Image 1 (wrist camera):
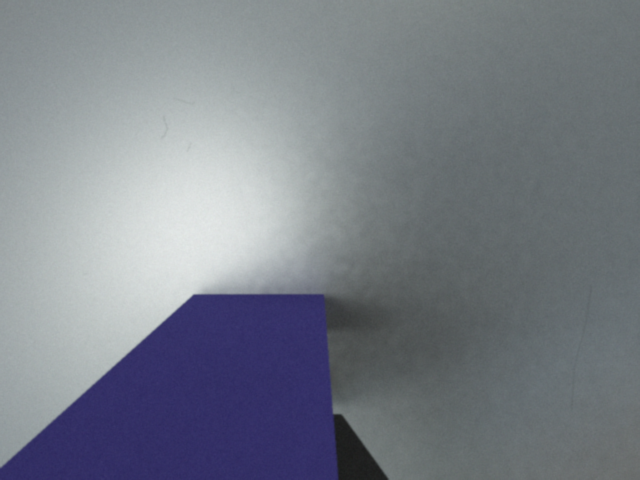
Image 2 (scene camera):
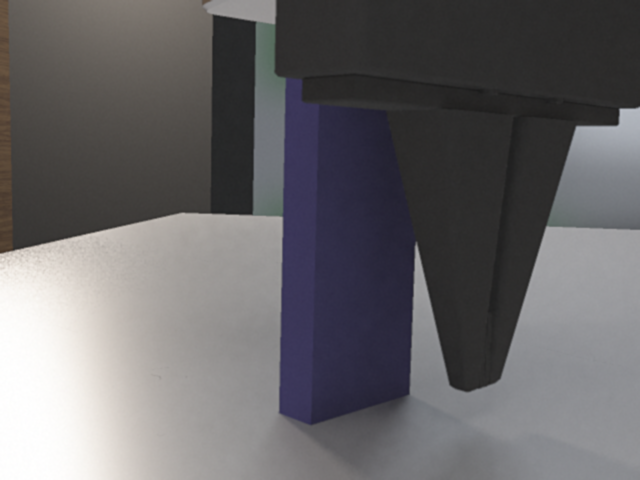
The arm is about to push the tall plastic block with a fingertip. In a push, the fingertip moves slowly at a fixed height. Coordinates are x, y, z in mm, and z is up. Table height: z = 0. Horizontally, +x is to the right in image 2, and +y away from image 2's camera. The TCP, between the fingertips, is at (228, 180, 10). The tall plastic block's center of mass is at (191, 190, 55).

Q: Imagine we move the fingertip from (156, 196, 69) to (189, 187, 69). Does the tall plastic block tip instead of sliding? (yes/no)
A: yes
